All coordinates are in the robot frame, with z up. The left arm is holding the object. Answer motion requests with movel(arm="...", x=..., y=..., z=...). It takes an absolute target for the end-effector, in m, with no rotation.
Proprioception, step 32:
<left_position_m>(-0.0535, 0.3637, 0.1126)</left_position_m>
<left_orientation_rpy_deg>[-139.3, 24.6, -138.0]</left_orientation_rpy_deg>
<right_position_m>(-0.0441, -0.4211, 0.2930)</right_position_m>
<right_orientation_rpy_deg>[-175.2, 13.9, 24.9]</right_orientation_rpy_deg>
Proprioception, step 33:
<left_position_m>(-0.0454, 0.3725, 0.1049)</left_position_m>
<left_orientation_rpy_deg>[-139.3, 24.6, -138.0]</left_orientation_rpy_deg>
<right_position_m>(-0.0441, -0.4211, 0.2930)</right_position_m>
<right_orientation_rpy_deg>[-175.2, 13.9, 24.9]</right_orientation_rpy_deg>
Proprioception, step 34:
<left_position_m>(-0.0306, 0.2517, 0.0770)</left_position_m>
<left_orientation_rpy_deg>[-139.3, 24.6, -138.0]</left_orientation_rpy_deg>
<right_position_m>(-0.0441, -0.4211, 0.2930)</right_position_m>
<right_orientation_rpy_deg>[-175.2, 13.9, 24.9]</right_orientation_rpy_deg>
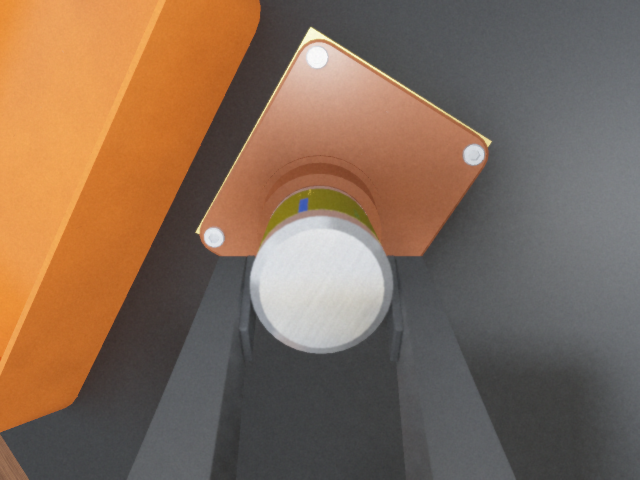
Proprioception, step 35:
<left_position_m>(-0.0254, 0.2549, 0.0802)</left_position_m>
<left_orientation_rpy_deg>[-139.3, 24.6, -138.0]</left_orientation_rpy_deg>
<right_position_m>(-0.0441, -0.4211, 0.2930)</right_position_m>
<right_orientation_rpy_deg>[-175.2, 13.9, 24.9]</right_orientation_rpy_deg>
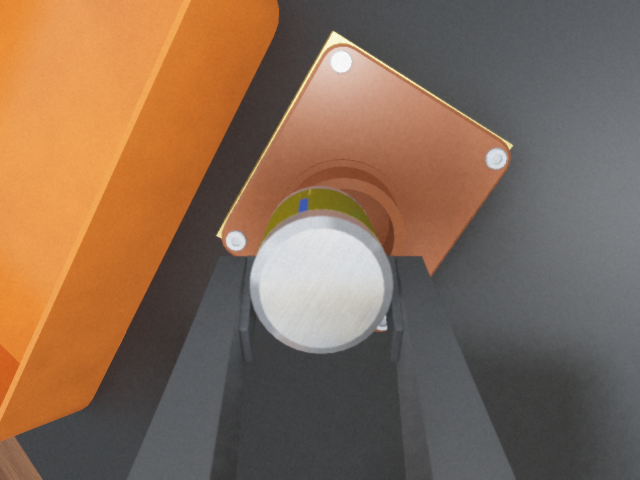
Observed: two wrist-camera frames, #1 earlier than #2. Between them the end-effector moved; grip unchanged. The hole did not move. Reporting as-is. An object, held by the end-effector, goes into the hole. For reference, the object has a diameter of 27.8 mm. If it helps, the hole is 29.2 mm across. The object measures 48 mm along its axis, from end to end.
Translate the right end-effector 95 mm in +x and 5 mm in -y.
movel(arm="right", x=0.0509, y=-0.4261, z=0.2930)
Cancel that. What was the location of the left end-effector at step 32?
(-0.0535, 0.3637, 0.1126)
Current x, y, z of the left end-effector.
(-0.0254, 0.2549, 0.0802)
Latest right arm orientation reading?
[-175.2, 13.9, 24.9]
